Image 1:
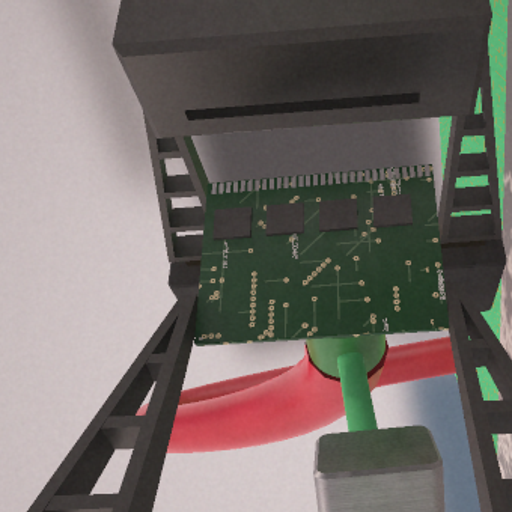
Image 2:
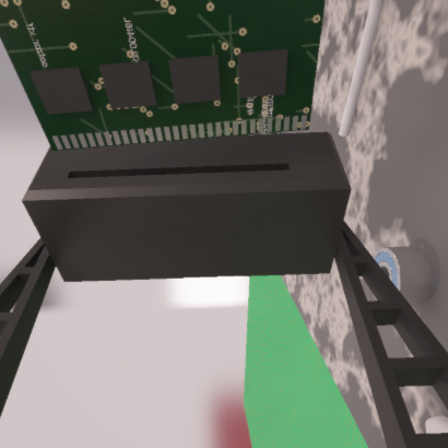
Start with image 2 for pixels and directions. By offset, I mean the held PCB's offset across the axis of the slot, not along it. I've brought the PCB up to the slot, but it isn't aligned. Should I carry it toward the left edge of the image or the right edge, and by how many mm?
The left edge, 1.7 mm
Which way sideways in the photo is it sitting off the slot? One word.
right
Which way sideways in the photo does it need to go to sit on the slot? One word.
left
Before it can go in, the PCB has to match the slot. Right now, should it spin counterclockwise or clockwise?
clockwise
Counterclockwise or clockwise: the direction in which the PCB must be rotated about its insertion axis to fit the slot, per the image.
clockwise
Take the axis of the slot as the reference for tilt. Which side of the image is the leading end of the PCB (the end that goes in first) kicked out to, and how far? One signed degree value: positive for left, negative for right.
-2°
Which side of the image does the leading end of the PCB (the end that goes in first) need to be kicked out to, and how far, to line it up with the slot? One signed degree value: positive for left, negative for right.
2°
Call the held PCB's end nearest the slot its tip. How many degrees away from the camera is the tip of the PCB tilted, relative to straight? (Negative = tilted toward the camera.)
3°
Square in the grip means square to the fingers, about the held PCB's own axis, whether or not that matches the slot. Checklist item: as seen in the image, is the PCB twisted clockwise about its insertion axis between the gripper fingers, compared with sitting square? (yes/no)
No
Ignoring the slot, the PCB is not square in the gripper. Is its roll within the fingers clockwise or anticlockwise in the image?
Anticlockwise
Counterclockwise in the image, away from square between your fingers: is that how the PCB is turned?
Yes
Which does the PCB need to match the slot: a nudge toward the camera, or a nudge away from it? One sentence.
It needs a nudge away from the camera.
